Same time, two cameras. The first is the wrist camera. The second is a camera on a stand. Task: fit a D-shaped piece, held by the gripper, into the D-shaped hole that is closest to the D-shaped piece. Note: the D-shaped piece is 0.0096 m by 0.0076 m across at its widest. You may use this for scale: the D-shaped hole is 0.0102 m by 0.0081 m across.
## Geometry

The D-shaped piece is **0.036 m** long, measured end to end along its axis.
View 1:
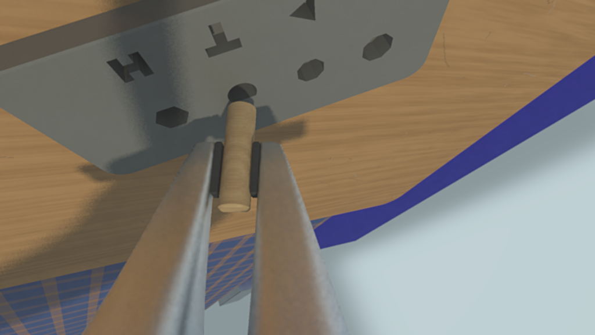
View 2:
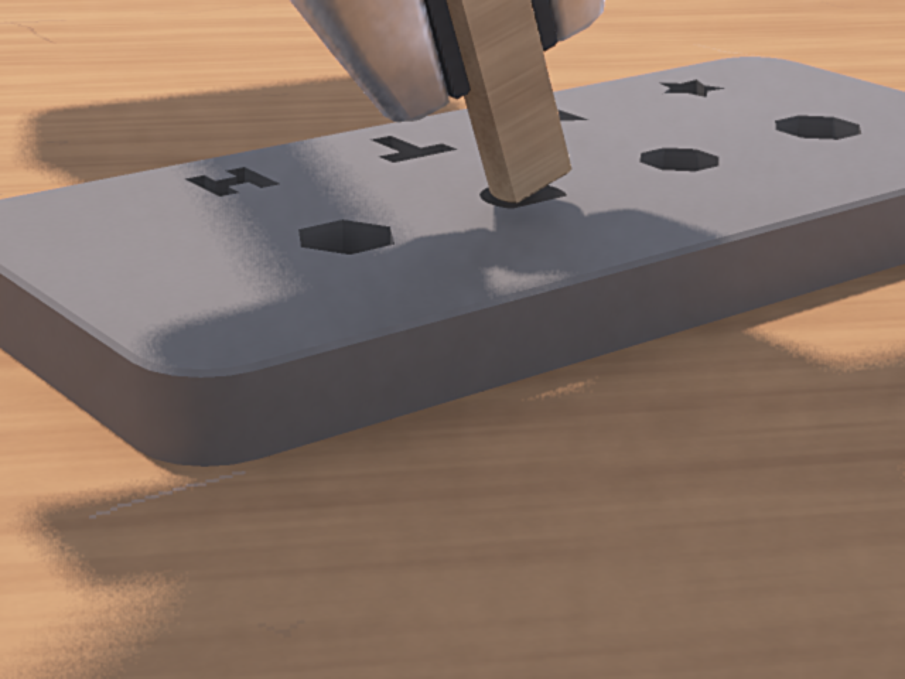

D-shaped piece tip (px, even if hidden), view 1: (242, 108)
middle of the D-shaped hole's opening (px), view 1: (242, 93)
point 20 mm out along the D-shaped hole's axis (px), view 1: (258, 142)
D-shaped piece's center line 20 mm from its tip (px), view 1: (238, 161)
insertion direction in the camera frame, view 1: [-0.33, -0.85, 0.41]
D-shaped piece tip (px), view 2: (531, 182)
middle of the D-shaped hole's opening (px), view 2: (523, 195)
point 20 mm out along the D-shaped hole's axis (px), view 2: (527, 24)
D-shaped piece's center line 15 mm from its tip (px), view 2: (501, 67)
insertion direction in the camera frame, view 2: [-0.01, 0.92, 0.38]
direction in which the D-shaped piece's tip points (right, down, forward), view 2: [0.24, 0.79, 0.56]
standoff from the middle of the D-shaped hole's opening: 3 mm
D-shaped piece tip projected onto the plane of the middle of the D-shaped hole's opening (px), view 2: (530, 206)
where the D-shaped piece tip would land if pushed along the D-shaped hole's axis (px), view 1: (240, 101)
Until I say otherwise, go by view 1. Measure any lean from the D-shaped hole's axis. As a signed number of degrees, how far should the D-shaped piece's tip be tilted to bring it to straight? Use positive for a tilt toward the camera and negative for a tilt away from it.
-2°
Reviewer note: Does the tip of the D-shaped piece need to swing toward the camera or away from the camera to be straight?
The tip needs to swing 2° away from the camera.
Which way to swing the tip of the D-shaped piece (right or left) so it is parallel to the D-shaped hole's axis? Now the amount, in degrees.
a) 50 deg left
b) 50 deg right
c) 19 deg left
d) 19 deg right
c
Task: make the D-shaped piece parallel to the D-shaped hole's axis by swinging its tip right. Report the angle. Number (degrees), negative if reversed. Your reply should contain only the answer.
-19
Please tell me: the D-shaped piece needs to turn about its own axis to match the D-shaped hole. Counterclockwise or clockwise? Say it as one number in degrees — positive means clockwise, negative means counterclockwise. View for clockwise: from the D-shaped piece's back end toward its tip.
-5
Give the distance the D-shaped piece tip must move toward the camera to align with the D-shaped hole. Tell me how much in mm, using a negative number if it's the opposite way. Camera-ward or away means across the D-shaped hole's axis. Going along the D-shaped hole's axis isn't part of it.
4
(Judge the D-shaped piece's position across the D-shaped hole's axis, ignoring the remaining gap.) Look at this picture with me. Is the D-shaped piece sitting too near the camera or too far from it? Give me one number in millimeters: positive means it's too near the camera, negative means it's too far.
-4 mm
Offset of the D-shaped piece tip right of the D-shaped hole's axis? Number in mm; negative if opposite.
-2
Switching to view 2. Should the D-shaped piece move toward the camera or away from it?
away
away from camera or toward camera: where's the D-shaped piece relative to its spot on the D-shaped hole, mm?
toward camera, 4 mm
